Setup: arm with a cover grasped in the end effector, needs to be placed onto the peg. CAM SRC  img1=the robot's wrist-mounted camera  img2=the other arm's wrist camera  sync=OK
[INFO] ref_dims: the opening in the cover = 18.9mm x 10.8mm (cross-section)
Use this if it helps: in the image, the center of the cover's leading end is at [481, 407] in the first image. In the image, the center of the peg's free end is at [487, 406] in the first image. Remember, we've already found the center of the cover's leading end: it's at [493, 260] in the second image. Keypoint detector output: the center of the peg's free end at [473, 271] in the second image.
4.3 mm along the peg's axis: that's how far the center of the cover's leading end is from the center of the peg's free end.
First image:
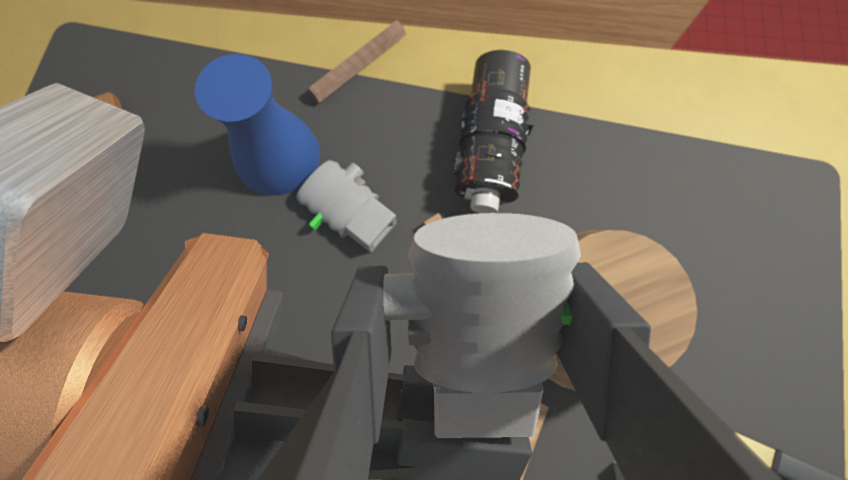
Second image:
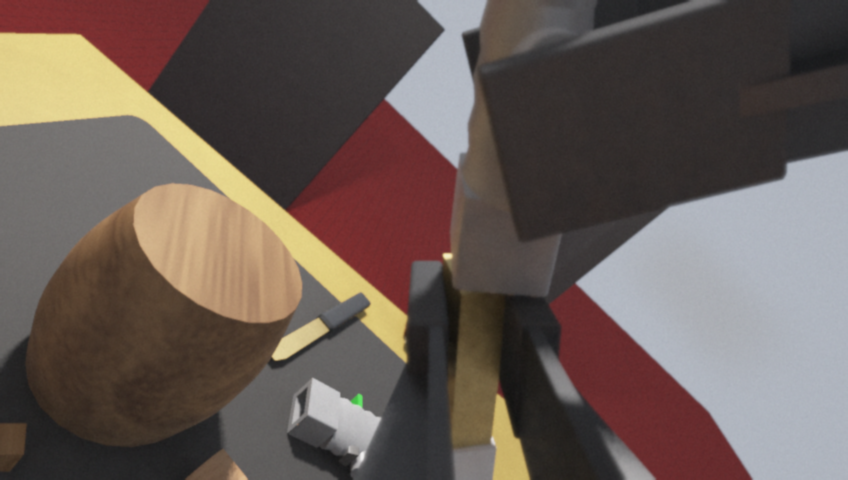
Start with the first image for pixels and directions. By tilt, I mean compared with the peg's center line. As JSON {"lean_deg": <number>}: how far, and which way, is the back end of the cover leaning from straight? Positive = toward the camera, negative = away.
{"lean_deg": 4}
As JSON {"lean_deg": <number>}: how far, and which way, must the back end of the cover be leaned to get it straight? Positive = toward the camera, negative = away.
{"lean_deg": -4}
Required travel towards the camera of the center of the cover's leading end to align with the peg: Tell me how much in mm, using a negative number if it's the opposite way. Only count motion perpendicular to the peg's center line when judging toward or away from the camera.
-4
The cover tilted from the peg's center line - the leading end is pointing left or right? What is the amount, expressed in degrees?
1° right
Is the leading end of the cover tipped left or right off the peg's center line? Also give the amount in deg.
1° right
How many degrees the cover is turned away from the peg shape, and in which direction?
11° clockwise
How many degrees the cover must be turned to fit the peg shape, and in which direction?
11° counterclockwise
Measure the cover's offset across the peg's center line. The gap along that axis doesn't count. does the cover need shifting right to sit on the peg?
yes
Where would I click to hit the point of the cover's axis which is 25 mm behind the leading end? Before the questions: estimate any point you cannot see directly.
[486, 348]
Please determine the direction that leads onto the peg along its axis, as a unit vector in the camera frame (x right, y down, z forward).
[-0.01, 0.83, 0.55]
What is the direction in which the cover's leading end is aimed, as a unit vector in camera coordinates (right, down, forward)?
[0.02, 0.80, 0.60]
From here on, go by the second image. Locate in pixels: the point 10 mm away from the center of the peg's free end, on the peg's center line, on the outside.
[477, 231]
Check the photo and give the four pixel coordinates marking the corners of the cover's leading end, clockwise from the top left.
[449, 229], [526, 236], [548, 298], [452, 290]
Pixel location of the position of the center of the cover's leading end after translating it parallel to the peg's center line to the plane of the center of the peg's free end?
[492, 277]
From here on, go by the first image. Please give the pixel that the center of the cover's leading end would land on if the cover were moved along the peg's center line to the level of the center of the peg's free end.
[480, 417]
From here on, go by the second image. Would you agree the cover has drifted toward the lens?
Yes
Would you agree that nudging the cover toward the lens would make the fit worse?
Yes
